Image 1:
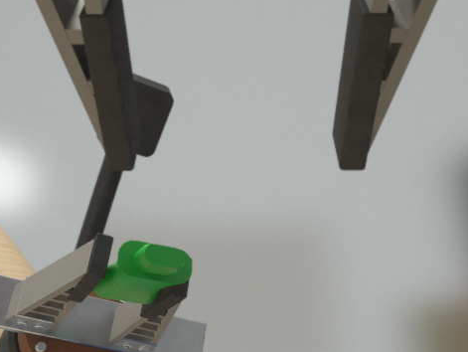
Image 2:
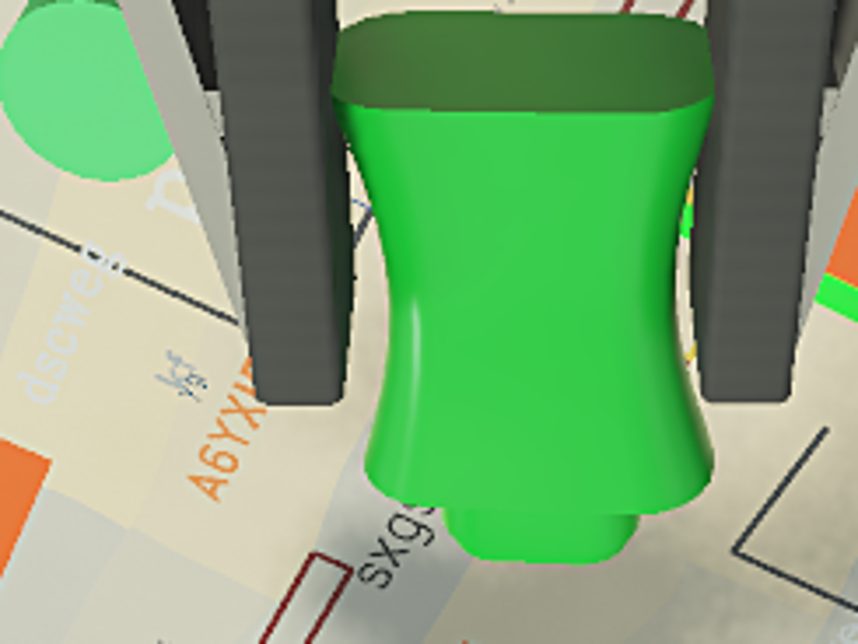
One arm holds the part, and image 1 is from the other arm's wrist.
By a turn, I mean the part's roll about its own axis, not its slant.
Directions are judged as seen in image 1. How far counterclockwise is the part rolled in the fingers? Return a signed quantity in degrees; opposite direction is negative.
5
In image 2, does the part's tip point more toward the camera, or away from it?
Away
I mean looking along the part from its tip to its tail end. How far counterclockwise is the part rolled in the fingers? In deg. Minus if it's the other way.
5
